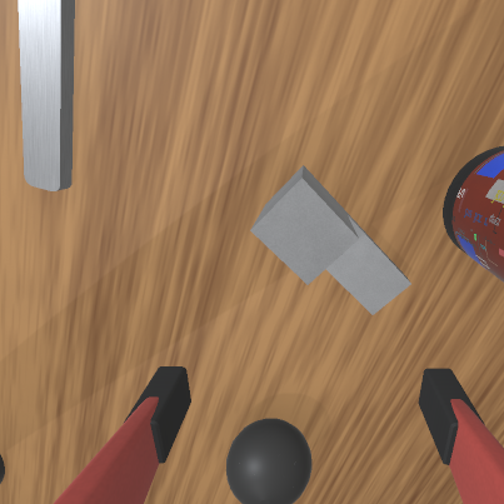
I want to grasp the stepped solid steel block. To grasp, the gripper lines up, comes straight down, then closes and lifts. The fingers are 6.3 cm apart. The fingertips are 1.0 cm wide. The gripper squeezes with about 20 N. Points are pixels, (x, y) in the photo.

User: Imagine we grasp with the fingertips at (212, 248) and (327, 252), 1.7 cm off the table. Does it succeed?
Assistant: No.
